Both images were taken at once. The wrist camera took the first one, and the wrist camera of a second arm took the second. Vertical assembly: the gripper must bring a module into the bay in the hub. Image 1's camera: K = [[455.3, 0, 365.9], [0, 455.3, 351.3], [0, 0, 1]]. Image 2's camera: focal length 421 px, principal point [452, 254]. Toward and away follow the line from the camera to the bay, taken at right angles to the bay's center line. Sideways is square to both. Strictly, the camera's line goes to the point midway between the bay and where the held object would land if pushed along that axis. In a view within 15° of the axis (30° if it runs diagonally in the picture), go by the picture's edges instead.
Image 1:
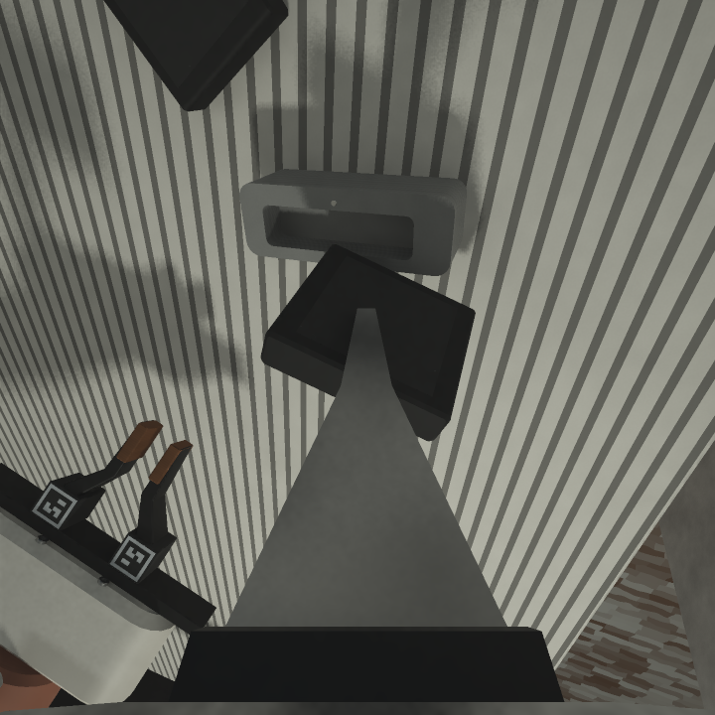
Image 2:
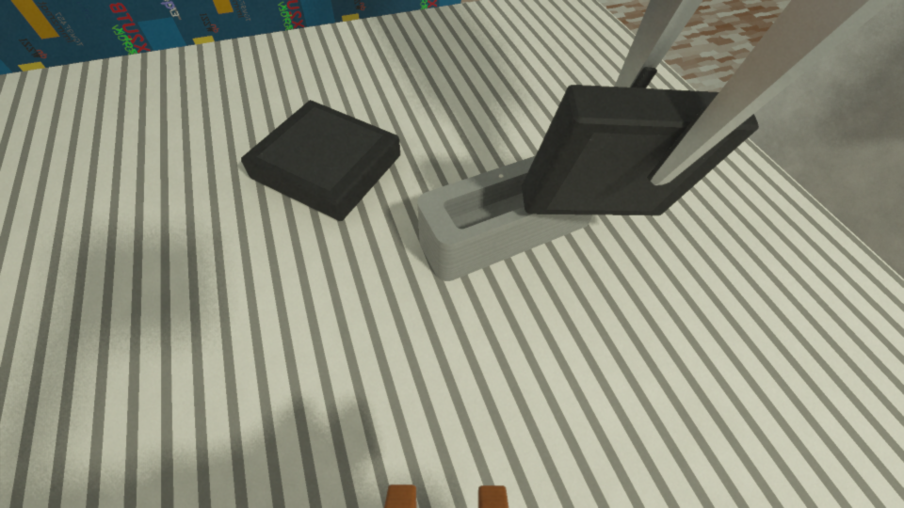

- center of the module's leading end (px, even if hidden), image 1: [398, 289]
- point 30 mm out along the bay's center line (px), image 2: [525, 140]
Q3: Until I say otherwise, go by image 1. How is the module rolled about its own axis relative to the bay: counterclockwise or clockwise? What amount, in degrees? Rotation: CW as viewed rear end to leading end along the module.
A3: 22° clockwise
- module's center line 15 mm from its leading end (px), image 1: [387, 312]
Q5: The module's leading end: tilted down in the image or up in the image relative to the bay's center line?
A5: up
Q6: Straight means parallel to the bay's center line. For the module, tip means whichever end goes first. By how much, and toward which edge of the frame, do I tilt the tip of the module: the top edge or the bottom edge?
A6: 10° toward the bottom edge
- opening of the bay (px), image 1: [335, 232]
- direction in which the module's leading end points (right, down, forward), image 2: [-0.11, 0.42, 0.90]
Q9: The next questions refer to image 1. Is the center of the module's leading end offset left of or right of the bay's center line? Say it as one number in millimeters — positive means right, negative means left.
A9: +27
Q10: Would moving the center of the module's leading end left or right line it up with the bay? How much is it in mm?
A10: 27 mm left
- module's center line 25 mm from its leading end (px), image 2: [618, 165]
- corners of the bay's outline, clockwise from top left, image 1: [261, 204], [414, 217], [412, 261], [267, 245]
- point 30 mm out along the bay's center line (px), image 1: [302, 258]
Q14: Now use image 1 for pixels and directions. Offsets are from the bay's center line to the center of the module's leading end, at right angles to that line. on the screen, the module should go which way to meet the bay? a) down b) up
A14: b
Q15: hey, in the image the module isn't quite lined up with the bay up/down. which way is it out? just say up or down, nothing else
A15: down
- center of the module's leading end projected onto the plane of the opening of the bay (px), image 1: [400, 286]
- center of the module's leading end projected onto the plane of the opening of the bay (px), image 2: [589, 205]
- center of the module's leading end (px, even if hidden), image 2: [591, 200]
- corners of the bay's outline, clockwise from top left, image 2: [441, 202], [561, 160], [582, 185], [458, 230]
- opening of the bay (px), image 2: [513, 193]
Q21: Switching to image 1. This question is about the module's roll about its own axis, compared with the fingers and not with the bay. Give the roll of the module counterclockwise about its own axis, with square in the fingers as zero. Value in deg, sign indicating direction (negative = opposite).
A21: -22
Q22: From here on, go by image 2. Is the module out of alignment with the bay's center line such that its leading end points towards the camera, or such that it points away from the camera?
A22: away
